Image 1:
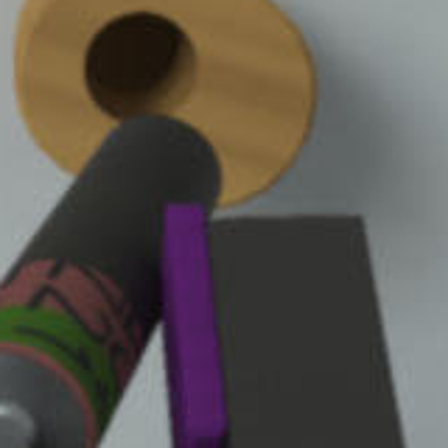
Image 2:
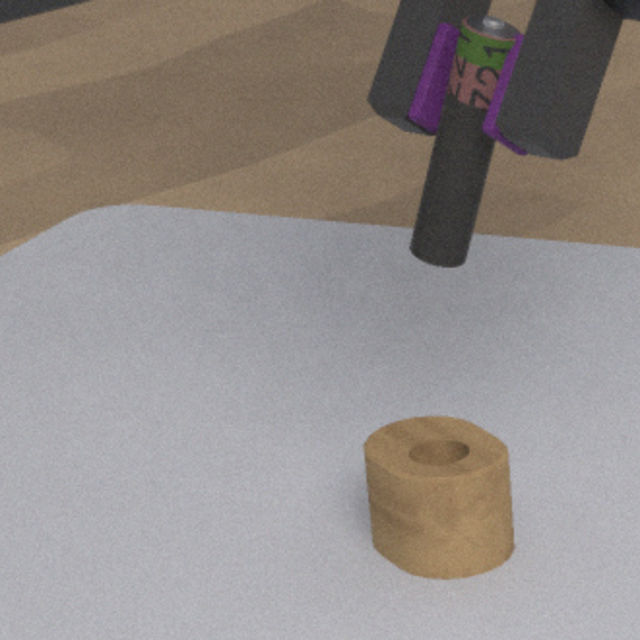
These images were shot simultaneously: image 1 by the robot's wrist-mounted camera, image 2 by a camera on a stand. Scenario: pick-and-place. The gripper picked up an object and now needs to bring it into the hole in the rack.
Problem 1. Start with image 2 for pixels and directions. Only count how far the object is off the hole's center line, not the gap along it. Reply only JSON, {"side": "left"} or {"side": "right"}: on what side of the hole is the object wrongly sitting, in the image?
{"side": "right"}

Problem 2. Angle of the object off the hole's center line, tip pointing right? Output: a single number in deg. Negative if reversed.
-16.4

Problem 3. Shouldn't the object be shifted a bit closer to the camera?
Yes

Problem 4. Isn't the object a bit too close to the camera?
No

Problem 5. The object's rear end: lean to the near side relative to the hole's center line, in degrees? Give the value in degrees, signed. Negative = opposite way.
5.7

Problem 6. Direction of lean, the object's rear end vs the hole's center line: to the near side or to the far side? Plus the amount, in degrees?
near side, 5.7°

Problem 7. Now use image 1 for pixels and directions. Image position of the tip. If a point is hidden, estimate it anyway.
(158, 175)

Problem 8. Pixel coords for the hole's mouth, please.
(140, 69)

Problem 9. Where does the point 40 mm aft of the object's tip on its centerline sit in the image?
(25, 396)

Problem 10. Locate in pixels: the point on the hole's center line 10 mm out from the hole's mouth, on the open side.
(147, 85)

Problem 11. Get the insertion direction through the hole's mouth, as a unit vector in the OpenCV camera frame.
[-0.05, -0.27, 0.96]

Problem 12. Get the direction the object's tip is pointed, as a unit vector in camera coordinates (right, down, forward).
[0.22, -0.38, 0.90]

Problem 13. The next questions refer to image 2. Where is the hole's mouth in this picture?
(439, 452)

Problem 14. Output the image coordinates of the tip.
(437, 255)

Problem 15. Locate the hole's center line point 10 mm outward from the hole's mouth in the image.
(435, 403)

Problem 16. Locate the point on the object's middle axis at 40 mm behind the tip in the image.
(487, 48)

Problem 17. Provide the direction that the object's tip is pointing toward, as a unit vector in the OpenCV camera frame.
[-0.26, 0.83, 0.49]

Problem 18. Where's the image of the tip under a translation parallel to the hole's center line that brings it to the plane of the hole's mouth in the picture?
(452, 449)

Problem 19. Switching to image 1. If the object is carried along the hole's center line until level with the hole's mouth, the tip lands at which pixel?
(128, 92)

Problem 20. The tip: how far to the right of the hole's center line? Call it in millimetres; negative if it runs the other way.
-1.2

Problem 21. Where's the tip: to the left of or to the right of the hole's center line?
left

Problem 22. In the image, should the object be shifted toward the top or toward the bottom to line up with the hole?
Toward the top

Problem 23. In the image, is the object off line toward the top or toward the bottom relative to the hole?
Toward the bottom
